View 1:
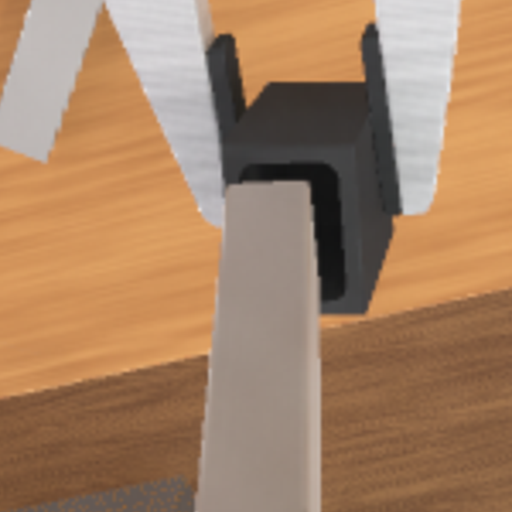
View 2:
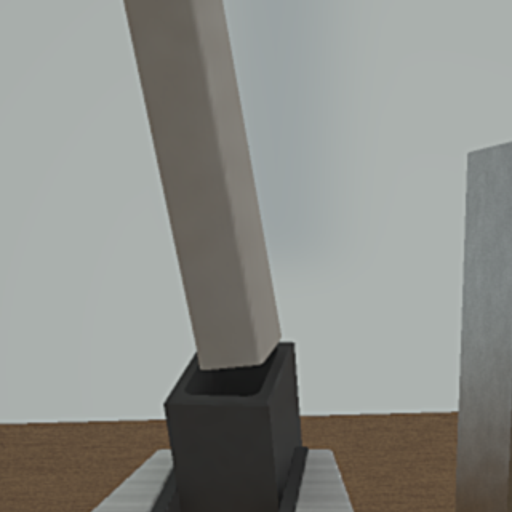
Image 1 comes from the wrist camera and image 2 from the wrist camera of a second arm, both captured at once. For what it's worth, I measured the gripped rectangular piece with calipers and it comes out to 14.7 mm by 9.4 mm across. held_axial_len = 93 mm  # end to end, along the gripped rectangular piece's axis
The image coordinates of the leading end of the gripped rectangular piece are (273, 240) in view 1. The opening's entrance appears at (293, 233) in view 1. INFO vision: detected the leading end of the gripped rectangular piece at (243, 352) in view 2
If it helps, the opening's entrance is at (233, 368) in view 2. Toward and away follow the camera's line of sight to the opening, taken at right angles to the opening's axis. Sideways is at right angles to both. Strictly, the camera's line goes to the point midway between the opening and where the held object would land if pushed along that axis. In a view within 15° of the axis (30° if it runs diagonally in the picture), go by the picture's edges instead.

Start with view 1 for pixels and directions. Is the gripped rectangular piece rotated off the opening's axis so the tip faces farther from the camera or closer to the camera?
Closer
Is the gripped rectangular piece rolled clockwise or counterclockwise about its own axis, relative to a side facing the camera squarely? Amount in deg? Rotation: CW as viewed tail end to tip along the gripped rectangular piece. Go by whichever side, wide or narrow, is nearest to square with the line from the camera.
Counterclockwise, 8 degrees
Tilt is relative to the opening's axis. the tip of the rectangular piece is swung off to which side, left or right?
left
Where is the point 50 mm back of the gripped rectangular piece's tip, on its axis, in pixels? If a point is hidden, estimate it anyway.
(263, 488)
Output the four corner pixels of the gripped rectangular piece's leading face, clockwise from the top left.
(224, 184), (309, 179), (320, 294), (239, 299)
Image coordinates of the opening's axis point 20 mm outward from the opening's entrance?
(264, 289)
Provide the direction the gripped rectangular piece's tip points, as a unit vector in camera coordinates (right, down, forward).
[-0.13, -0.55, 0.83]
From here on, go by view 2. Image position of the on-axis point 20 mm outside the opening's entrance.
(219, 245)
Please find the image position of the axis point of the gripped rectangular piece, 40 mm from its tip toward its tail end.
(189, 75)
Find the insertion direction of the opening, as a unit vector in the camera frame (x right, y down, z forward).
[0.01, 0.88, 0.47]
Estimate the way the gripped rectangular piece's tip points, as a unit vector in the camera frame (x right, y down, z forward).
[0.12, 0.94, 0.31]
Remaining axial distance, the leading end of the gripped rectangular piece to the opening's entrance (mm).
3 mm
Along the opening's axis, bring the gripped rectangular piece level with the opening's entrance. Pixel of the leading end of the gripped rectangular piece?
(245, 369)
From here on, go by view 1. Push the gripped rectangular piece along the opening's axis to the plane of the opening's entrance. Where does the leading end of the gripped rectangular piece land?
(277, 233)
